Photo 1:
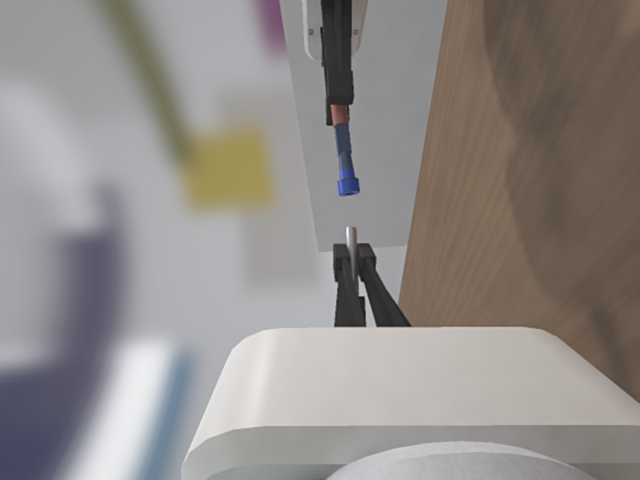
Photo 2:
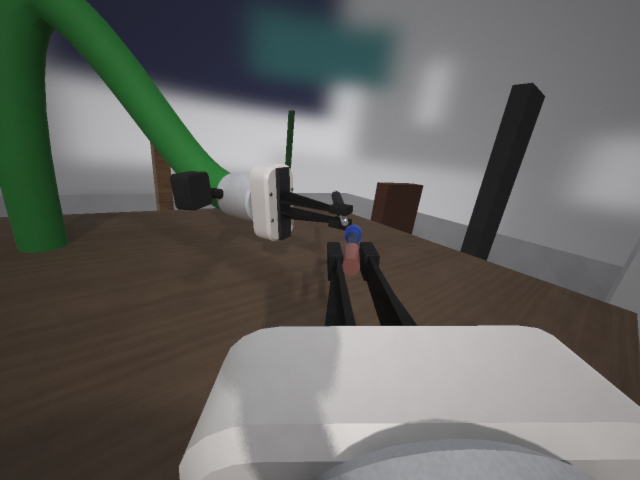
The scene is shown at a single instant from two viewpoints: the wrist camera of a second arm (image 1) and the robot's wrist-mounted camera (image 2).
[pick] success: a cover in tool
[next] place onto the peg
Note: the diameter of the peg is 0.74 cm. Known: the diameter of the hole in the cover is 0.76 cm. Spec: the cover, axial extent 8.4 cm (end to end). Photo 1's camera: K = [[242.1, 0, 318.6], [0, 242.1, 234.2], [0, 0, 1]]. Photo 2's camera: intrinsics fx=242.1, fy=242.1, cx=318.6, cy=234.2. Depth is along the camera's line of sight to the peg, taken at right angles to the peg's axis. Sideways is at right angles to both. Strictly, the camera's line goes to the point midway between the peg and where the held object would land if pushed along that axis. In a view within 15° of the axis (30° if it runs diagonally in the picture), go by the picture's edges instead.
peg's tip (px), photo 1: (351, 227)
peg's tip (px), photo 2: (344, 223)
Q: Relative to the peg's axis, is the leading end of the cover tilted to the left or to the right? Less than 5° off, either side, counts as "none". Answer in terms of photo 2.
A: right
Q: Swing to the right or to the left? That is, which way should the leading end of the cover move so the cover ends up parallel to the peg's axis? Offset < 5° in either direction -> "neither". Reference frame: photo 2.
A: left
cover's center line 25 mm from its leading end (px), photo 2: (352, 240)
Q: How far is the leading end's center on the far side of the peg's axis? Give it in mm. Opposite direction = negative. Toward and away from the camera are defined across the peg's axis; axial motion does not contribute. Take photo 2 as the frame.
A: 2
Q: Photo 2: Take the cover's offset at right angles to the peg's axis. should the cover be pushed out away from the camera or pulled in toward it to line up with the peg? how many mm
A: pulled in toward the camera, 2 mm
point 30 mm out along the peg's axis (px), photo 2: (348, 233)
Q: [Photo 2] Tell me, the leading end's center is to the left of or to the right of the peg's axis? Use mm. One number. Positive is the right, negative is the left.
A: 5
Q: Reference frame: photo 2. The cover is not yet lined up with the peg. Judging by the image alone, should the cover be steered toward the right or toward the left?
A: Toward the left
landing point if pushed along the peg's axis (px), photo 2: (349, 223)
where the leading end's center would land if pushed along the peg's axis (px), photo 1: (350, 228)
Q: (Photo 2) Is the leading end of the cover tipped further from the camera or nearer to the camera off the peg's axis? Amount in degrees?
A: 9° further
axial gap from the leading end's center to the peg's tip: 27 mm
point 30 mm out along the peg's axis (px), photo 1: (349, 187)
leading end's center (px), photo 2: (353, 232)
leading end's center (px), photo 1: (349, 193)
